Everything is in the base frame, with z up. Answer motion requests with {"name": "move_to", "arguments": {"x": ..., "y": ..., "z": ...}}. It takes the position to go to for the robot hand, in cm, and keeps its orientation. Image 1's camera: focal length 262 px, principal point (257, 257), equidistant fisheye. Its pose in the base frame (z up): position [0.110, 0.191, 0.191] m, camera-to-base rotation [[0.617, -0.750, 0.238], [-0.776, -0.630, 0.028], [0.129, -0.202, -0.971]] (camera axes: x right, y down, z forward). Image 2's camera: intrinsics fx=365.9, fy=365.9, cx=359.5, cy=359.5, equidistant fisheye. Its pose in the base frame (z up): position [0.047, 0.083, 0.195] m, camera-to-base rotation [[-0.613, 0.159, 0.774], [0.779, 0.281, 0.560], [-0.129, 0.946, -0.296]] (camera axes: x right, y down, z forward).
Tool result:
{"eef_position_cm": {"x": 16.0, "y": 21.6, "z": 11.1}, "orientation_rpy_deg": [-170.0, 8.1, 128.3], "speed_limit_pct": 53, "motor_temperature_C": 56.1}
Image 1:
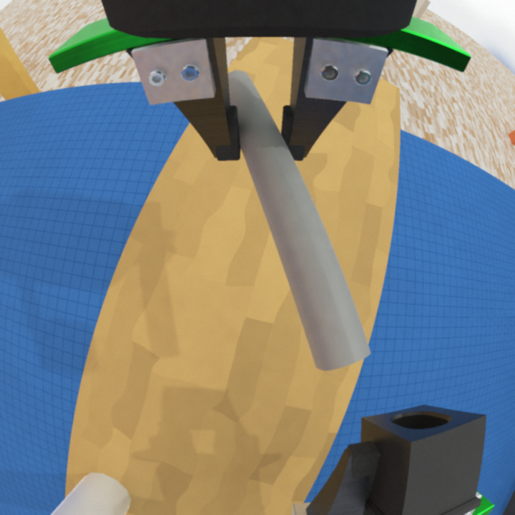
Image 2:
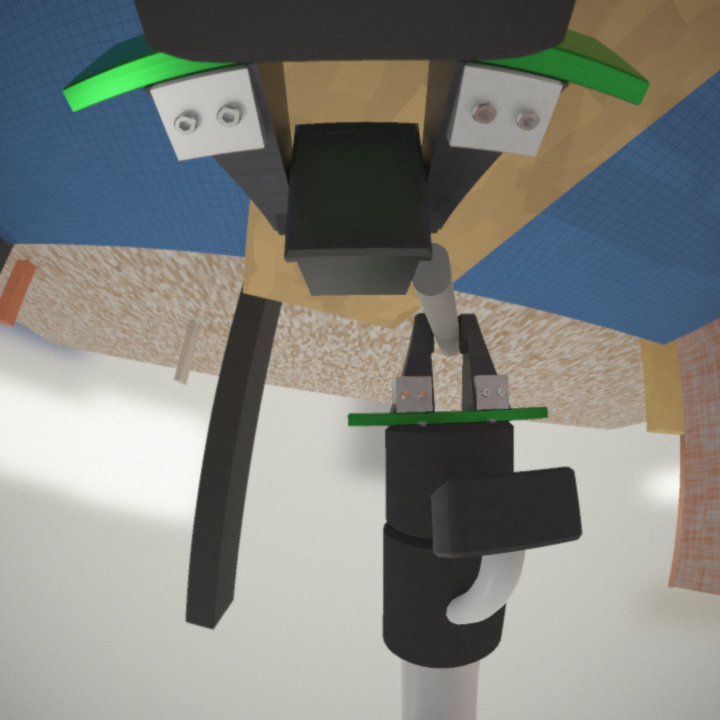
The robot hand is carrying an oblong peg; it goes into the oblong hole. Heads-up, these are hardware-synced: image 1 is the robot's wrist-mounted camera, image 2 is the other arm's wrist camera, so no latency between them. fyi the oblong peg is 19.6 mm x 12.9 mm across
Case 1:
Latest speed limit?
53%
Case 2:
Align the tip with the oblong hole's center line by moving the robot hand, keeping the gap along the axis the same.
{"name": "move_to", "arguments": {"x": 17.5, "y": 19.7, "z": 11.4}}
